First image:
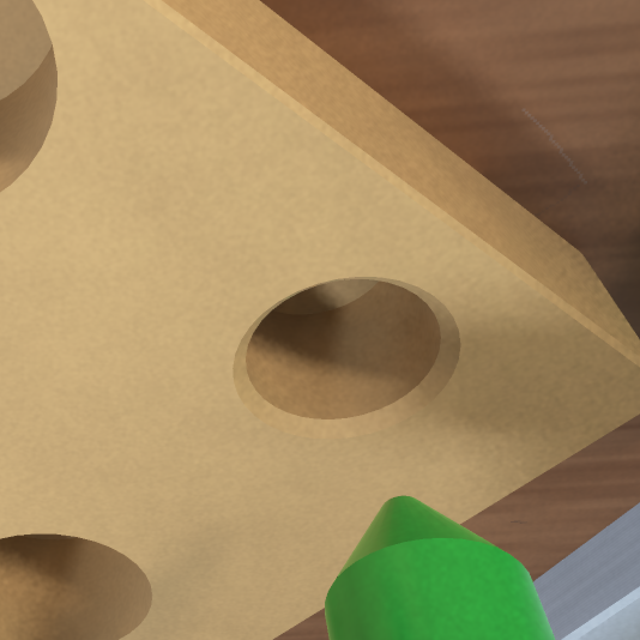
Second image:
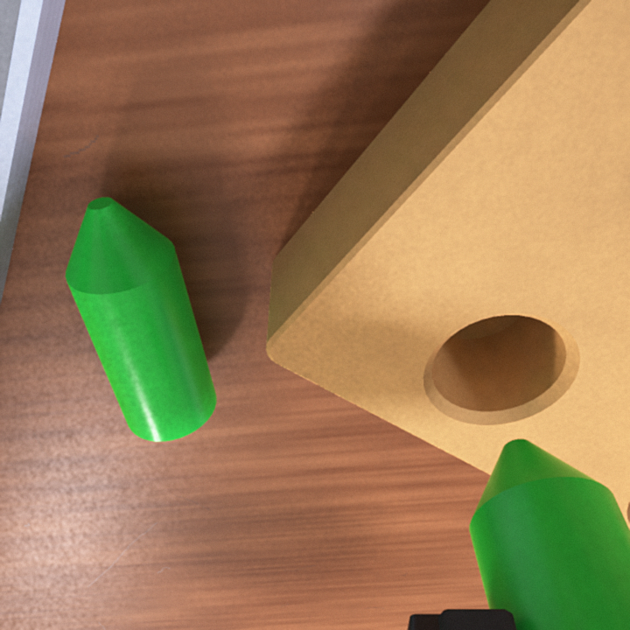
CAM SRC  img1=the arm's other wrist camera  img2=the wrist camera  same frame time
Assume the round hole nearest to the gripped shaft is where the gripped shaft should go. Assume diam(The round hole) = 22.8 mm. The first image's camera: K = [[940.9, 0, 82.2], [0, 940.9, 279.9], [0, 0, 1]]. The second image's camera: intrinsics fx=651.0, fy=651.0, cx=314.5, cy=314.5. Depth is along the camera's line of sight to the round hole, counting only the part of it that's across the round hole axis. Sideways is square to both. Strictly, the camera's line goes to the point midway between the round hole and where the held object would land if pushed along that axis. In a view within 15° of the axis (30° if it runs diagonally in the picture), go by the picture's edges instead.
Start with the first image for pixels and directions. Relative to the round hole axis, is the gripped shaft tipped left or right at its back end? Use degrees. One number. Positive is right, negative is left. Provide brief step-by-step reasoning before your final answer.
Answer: Tip at (401, 509)
10 mm back along its center line: (423, 590)
If it were straight, that would be at (427, 594)
The difference has a component of 2.7 px left
At about 10.81 px/mm, that's 2.7 / 10.81 = 0.2 mm
Its back end leans asin(0.2 / 10) = 1° that way, so its tip points right
Answer: -1
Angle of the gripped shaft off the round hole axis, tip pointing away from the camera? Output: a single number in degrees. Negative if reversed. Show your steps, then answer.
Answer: Tip at (401, 509)
10 mm back along its center line: (423, 590)
If it were straight, that would be at (427, 594)
The difference has a component of 3.9 px toward the camera
At about 5.8 px/mm, that's 3.9 / 5.8 = 0.7 mm
Its back end leans asin(0.7 / 10) = 4° that way, so its tip points away from the camera
Answer: 4
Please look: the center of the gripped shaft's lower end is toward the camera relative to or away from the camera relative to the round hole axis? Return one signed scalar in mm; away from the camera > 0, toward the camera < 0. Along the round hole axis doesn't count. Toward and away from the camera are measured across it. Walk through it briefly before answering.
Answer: The first image: tip at (401, 509), round hole at (345, 363)
The second image: tip at (516, 447), round hole at (500, 373)
Let g be the gap along the axis, d the offset away from the first image's camera, and s the offset to the right in the first image
s ≈ 1.2 mm
In the first image it looks 15.9 mm out along the axis: 0.72 g + 0.7 d - 0.01 s = 15.9
In the second image it looks 10.8 mm out along the axis: 0.72 g - 0.69 d - 0.01 s = 10.8
Solving: g = 18.5 mm, d = 3.7 mm
Answer: 3.7
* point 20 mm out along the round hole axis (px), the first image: (386, 501)
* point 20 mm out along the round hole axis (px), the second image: (532, 468)
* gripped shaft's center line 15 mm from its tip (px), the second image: (550, 543)
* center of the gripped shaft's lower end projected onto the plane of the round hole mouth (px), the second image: (488, 360)
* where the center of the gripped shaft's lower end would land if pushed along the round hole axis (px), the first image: (361, 382)
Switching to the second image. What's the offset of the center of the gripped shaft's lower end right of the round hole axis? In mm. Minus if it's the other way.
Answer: -1.2
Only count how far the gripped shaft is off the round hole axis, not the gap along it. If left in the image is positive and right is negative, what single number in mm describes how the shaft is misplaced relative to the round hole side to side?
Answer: +1.2 mm
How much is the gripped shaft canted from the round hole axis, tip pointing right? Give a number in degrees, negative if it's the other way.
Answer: -1
